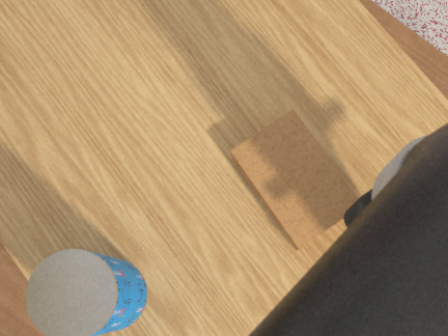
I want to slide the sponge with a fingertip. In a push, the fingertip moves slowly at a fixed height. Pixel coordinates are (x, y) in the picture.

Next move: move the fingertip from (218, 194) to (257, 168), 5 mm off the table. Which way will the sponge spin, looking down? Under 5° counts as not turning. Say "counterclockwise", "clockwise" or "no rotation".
clockwise

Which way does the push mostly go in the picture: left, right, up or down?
right
